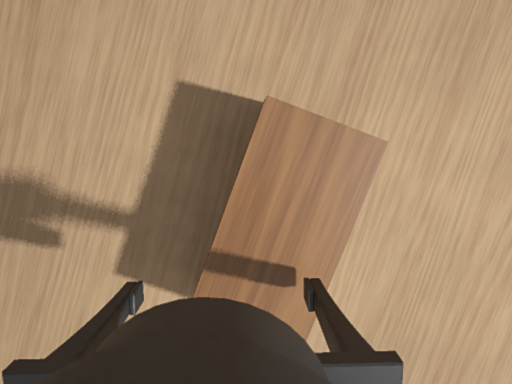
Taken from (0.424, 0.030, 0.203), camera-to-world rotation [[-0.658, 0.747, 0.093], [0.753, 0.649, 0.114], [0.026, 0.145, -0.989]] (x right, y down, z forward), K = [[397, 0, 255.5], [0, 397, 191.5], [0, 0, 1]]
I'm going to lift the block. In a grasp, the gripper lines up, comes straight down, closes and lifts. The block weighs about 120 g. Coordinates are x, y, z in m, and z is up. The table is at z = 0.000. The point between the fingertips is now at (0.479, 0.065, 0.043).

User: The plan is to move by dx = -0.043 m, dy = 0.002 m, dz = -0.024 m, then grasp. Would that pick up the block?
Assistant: Yes

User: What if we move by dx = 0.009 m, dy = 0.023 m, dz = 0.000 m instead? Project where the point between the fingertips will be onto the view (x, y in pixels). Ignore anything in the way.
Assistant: (250, 337)

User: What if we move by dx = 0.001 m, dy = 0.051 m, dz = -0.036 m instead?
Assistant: (299, 324)

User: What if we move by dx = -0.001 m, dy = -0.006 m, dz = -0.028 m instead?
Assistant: (220, 257)
